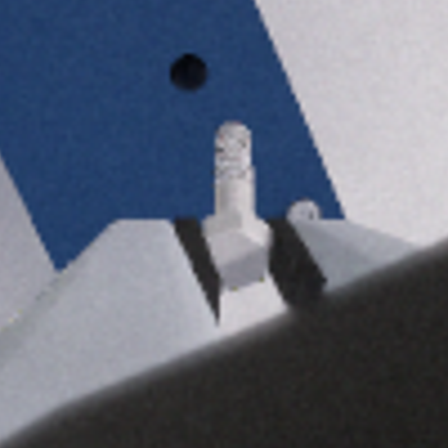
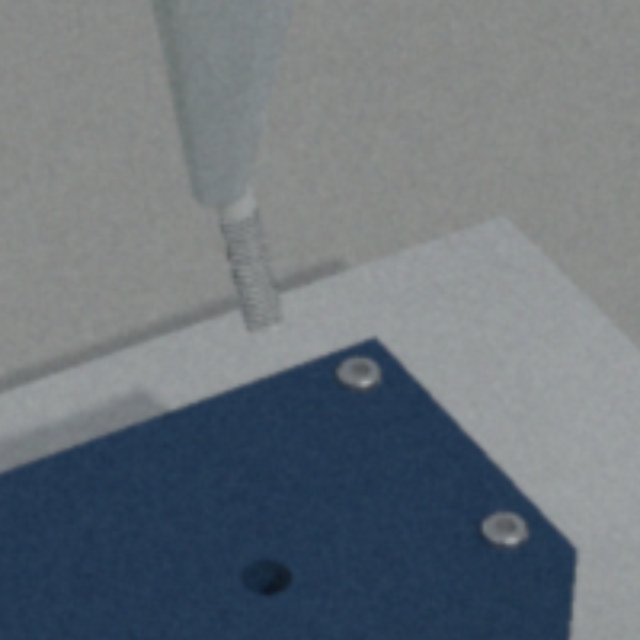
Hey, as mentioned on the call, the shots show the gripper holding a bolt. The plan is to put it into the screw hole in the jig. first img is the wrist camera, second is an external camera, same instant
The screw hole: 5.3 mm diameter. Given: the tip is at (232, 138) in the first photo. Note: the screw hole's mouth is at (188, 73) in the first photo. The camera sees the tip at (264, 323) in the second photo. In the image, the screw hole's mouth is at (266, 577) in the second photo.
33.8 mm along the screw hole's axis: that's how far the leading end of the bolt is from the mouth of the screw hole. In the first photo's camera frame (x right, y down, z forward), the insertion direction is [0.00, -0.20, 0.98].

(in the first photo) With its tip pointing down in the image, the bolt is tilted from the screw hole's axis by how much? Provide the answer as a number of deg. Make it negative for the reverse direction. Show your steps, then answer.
Tip at (232, 138)
20 mm back along its center line: (234, 229)
If it were straight, that would be at (263, 189)
The difference has a component of 40.9 px down in the image
At about 10.18 px/mm, that's 40.9 / 10.18 = 4.0 mm
Its back end leans asin(4.0 / 20) = 12° that way, so its tip points up in the image
Answer: -12
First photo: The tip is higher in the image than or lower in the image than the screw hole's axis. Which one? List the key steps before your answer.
Tip at (232, 138), screw hole at (188, 73)
Gap along the axis ≈ 33.8 mm
Pushed straight in, it lands at (195, 78)
Its miss has a component of 4.8 px down in the image
Scale that way ≈ 7.26 px/mm
Offset = 4.8 / 7.26 = 0.7 mm
Answer: lower
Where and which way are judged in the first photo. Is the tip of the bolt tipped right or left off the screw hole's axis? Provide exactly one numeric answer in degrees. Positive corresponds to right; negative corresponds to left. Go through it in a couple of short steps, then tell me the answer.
Tip at (232, 138)
20 mm back along its center line: (234, 229)
If it were straight, that would be at (263, 189)
The difference has a component of 25.9 px left
At about 10.47 px/mm, that's 25.9 / 10.47 = 2.5 mm
Its back end leans asin(2.5 / 20) = 7° that way, so its tip points right
Answer: 7
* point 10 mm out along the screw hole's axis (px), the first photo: (197, 88)
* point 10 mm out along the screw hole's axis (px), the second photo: (267, 503)
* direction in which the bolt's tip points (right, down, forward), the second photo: [0.20, 0.75, 0.63]
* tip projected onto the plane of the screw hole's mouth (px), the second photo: (261, 583)
